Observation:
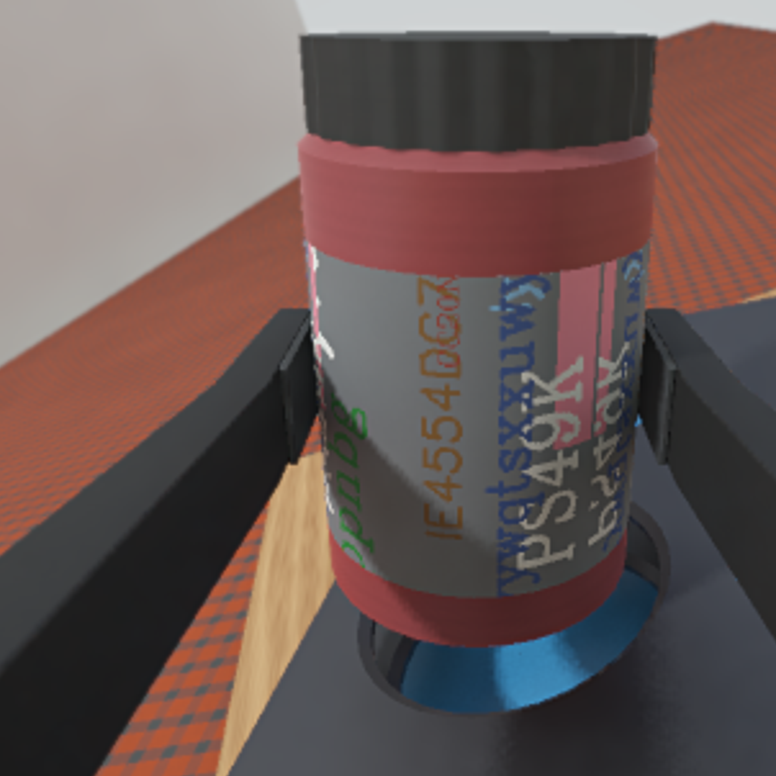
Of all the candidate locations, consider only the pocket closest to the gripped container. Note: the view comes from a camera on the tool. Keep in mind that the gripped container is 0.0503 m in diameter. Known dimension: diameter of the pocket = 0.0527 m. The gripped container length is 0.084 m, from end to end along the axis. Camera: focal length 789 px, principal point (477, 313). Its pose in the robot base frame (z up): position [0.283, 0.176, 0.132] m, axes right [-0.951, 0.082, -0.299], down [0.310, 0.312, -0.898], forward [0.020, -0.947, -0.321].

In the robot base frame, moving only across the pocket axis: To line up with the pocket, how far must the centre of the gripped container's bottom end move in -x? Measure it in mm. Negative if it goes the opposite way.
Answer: 3.3
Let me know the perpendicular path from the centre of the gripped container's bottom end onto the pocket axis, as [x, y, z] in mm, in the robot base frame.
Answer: [-3.3, 0.4, 0.0]
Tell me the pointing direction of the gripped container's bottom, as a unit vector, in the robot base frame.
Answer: [0.30, -0.04, -0.95]
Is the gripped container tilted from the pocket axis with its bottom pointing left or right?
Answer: Left
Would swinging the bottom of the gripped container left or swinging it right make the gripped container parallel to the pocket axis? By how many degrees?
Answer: Right, 17°
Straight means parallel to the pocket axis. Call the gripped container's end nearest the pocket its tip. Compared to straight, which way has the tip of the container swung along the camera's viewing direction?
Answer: Away from the camera
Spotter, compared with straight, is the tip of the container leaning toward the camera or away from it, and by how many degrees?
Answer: Away from the camera, 5°
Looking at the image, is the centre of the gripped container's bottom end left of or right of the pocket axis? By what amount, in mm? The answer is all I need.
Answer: Left, 3.2 mm
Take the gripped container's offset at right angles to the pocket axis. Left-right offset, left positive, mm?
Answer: 3.2 mm
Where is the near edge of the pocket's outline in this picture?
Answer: (551, 688)
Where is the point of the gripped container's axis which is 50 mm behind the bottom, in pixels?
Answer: (477, 273)
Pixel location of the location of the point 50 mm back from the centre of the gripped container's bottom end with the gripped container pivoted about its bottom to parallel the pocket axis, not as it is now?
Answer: (380, 285)
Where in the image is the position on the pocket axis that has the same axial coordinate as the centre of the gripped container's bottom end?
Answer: (496, 543)
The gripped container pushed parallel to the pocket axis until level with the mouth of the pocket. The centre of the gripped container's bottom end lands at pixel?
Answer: (491, 585)
